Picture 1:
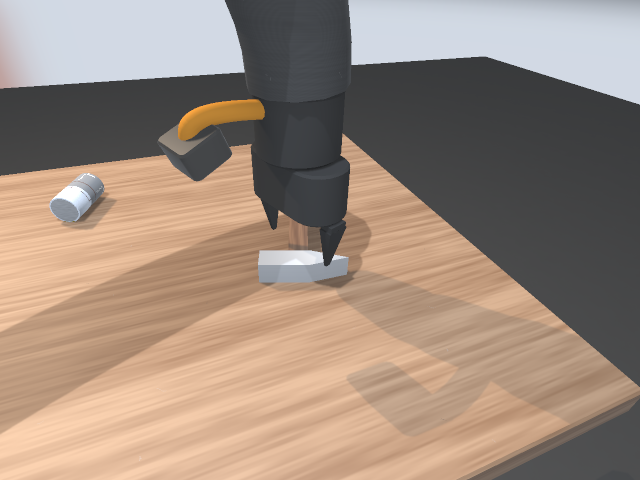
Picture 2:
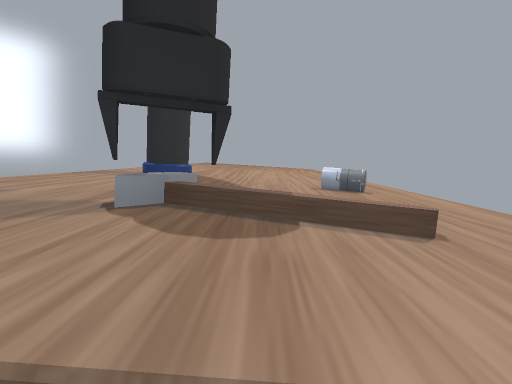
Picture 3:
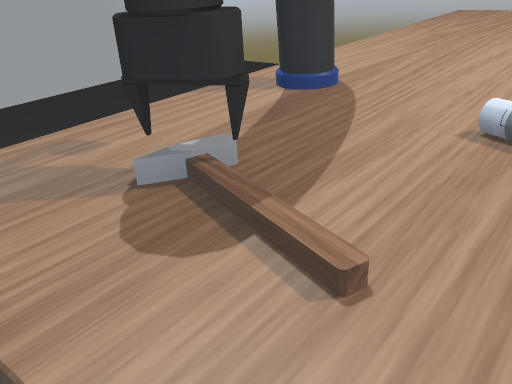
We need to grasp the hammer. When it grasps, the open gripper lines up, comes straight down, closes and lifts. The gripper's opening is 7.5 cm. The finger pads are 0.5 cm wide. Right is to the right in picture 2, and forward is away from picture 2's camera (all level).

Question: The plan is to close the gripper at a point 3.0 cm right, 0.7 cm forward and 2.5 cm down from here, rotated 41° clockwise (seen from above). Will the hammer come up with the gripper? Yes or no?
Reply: No
